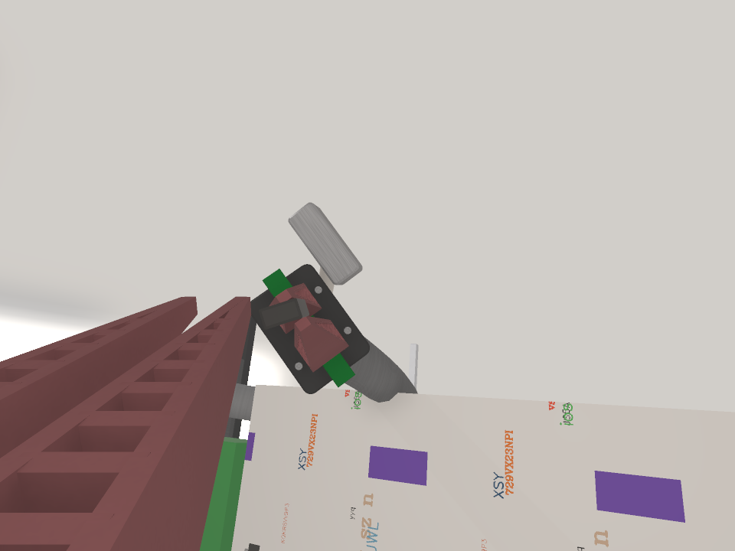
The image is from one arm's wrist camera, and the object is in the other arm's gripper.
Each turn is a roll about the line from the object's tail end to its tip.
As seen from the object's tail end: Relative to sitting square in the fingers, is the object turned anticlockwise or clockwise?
anticlockwise
